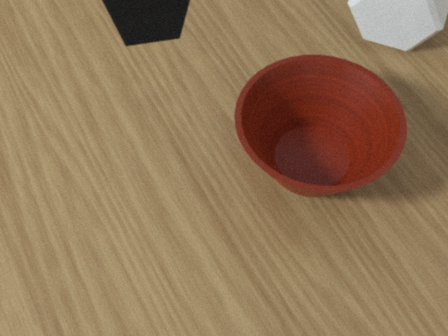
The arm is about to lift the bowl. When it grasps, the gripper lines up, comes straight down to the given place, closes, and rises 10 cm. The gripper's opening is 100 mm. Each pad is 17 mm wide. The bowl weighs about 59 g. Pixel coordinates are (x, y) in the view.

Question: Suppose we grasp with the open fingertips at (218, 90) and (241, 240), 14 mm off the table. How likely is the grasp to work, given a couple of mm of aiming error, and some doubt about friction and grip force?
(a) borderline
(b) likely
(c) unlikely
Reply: c
